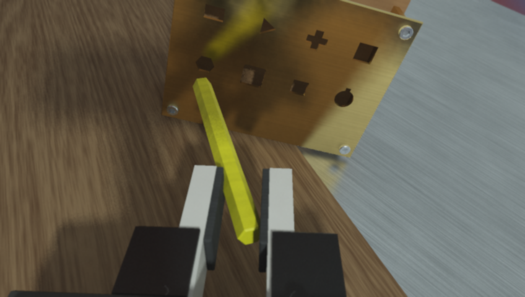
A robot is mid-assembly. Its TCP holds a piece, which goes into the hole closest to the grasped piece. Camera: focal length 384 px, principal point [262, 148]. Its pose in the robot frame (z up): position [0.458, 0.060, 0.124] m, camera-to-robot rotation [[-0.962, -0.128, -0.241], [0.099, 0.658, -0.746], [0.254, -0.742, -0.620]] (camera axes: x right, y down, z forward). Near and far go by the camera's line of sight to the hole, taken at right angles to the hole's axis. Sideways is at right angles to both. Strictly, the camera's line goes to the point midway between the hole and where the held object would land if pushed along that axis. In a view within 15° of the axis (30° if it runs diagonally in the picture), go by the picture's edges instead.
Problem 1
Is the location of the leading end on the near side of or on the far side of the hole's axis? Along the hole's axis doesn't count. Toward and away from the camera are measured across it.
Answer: Far side
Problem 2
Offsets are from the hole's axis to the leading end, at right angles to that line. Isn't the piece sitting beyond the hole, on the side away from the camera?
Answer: Yes
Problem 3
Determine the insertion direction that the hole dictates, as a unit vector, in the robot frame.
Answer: [-0.13, -0.99, 0.00]
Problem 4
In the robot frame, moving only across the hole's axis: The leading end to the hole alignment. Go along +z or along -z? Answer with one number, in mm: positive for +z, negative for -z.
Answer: +2.0
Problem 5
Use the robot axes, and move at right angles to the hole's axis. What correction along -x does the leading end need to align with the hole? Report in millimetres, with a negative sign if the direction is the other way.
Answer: -1.1
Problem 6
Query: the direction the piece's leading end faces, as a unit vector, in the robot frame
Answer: [0.18, -0.98, -0.04]
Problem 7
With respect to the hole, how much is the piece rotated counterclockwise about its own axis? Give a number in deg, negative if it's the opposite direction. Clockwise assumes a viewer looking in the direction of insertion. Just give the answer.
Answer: +14
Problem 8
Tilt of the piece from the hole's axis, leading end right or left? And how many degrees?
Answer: Left, 18 deg
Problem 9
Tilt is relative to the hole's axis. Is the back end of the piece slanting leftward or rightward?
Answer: It slants rightward.
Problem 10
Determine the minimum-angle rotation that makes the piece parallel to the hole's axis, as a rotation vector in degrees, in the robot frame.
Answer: [-2, 0, -18]
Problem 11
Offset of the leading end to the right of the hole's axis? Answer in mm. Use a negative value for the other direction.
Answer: +1.3
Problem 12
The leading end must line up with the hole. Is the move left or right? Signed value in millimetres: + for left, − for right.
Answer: +1.3
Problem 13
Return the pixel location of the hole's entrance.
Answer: [204, 64]
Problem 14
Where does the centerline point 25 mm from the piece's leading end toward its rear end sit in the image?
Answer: [212, 118]
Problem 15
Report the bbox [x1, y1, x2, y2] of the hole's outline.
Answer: [195, 56, 213, 72]
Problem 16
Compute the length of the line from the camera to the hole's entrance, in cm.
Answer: 18.3 cm
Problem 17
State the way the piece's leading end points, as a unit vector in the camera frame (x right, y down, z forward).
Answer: [-0.28, -0.64, 0.72]
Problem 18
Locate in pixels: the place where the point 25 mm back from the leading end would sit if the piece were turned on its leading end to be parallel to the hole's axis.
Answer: [191, 117]
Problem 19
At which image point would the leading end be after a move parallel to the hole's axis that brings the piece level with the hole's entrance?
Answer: [206, 68]
